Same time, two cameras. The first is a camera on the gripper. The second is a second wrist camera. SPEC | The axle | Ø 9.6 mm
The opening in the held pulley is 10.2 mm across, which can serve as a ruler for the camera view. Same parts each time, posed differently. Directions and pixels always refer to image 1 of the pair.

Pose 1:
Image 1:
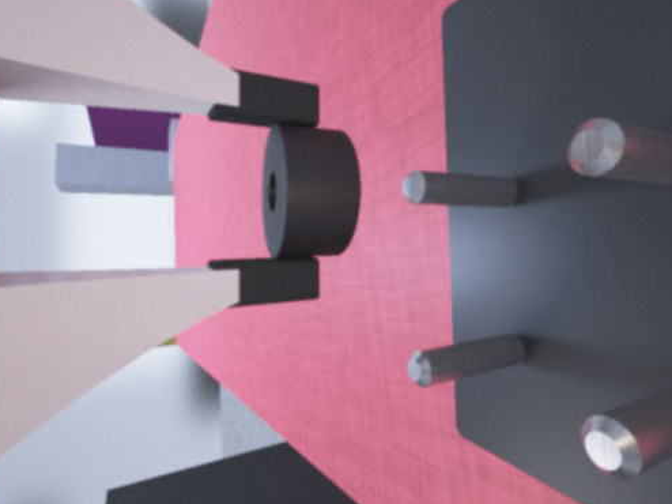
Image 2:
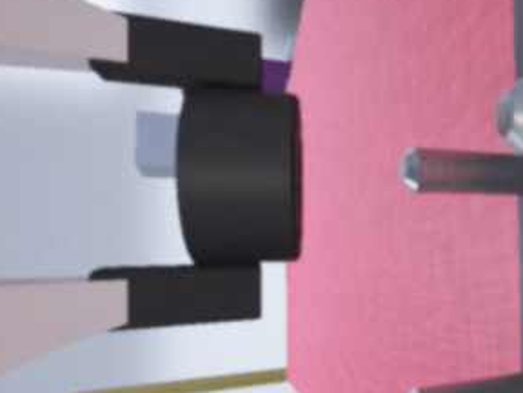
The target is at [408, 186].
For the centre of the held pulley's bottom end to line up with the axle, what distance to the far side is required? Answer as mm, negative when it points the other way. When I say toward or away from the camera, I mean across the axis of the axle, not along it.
-5.2

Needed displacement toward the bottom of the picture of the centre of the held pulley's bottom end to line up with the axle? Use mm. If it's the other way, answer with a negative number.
-2.8

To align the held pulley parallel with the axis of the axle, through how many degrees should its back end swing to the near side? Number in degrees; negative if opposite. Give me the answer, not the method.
7
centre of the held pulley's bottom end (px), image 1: [338, 193]

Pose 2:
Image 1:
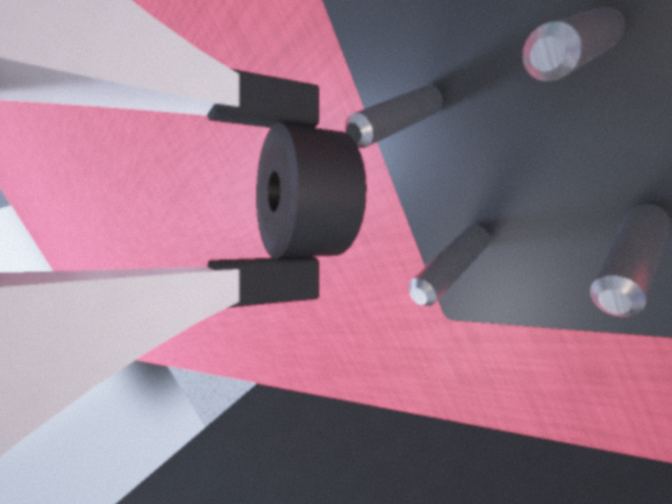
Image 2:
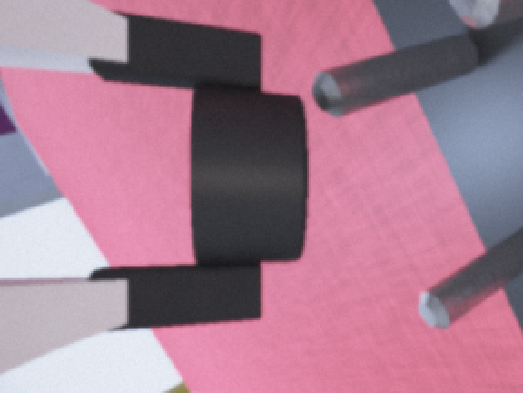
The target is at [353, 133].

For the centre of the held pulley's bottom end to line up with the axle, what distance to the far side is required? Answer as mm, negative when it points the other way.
-6.8

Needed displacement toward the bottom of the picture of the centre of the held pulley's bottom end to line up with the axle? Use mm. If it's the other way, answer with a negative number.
-12.3

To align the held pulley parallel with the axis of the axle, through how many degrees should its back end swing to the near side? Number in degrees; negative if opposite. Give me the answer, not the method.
12
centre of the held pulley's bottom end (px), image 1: [336, 194]

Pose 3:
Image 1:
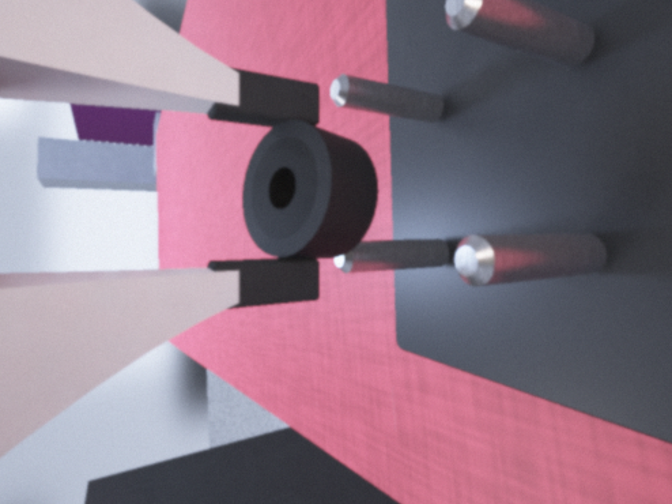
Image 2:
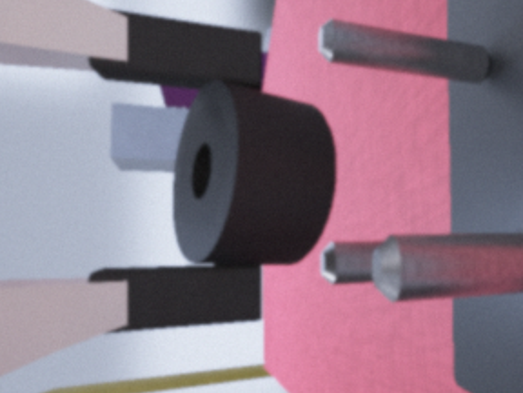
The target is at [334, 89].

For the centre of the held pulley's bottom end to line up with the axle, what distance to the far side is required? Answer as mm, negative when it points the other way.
16.2

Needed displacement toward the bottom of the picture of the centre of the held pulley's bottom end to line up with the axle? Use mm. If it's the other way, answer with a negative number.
-29.9

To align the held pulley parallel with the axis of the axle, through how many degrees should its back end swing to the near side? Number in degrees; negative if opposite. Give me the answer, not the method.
-17
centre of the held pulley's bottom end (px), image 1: [332, 198]
